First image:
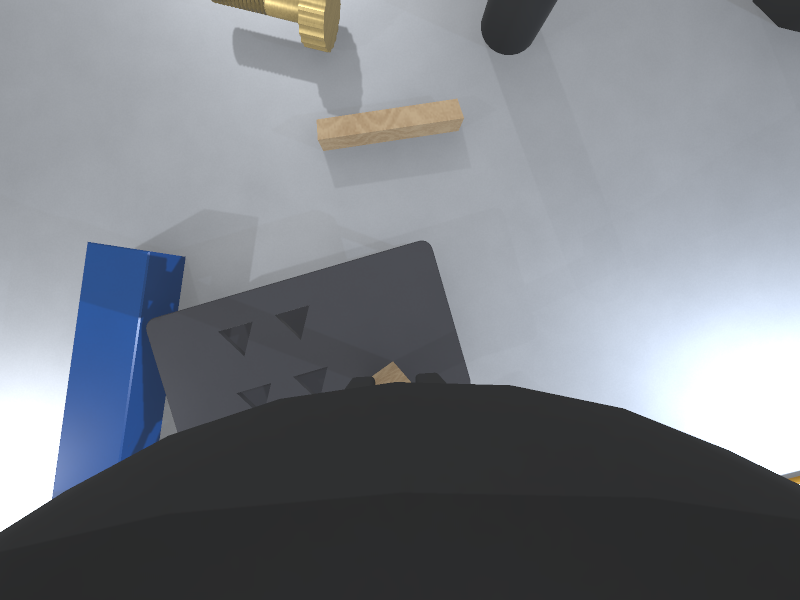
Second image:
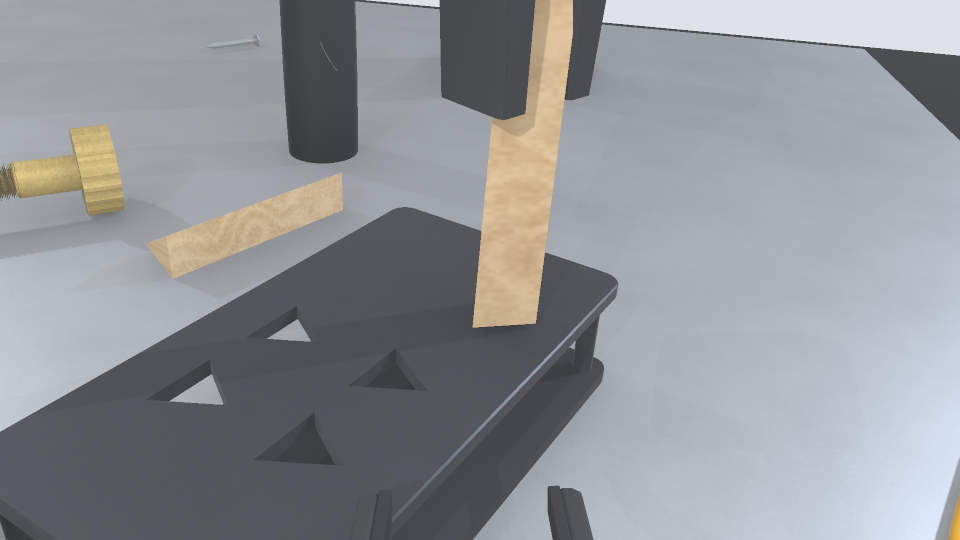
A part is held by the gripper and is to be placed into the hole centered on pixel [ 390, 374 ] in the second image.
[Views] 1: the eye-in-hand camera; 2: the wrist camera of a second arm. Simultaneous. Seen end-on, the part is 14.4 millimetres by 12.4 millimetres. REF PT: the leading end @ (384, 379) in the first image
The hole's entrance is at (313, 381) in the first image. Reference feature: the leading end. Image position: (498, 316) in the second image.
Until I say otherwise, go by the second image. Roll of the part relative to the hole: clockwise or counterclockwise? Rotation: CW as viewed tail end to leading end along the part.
Counterclockwise
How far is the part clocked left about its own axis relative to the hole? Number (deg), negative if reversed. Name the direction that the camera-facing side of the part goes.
-18.3
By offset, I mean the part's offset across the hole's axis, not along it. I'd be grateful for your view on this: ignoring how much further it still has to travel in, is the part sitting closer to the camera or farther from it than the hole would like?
farther
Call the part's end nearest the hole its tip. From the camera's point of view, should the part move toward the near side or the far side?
Toward the near side.
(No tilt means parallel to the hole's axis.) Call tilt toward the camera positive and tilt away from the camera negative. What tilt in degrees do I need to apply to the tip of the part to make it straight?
-6.7°
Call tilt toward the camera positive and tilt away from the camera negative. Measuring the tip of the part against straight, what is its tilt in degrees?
+6.7°
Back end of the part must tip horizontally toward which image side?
Left
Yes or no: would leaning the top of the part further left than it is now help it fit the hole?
yes
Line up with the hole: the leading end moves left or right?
Left
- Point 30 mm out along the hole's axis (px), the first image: (295, 402)
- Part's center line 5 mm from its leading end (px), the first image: (385, 381)
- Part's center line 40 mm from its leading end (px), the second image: (517, 137)
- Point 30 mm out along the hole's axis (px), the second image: (391, 239)
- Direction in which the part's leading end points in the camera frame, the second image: [-0.09, 0.92, 0.39]
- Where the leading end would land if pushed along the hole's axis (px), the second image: (498, 320)
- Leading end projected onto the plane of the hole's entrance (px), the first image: (384, 378)
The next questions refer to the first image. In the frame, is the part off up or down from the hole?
up
